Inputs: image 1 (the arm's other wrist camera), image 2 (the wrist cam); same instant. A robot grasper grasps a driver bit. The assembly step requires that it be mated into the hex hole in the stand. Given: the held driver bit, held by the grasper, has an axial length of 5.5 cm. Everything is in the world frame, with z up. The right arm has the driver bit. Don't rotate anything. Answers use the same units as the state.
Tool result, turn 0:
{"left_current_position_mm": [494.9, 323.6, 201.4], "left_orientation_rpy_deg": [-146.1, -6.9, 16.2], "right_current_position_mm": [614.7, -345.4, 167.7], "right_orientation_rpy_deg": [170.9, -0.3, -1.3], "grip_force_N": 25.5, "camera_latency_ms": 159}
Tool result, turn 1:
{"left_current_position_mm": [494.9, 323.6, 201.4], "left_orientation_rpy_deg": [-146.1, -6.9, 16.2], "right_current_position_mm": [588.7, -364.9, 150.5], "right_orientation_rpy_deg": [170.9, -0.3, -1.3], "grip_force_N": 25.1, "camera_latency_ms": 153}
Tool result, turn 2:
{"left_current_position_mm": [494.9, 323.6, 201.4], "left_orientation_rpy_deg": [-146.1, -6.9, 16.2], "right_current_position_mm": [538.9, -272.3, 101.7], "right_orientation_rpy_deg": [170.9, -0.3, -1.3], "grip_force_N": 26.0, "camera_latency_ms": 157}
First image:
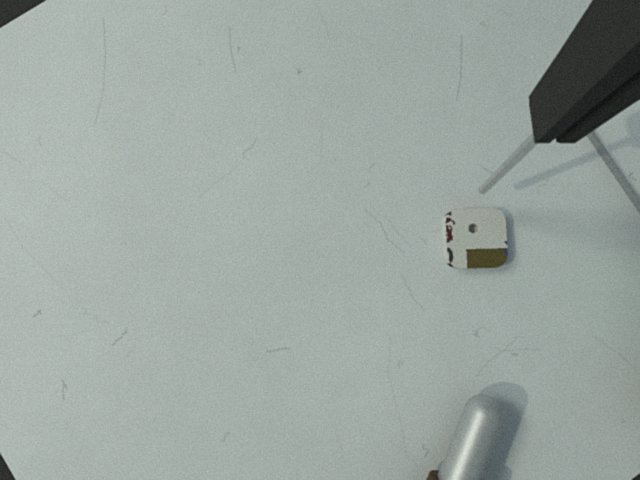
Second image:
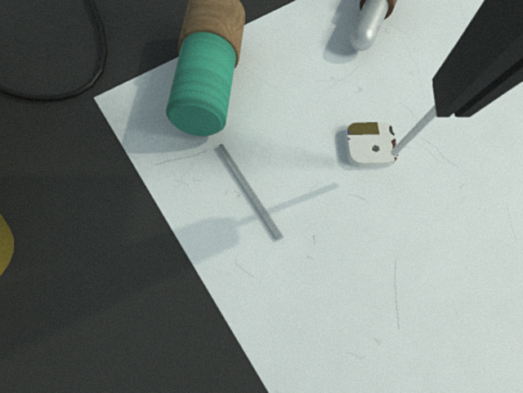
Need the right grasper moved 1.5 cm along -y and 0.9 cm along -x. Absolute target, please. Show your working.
Now at [538.9, -272.3, 101.7]
Move by [-9.0, -15.0, 0.0]
x: 538.9 - 9.0 = 529.9
y: -272.3 - 15.0 = -287.3
z: 101.7 + 0.0 = 101.7
So: [529.9, -287.3, 101.7]
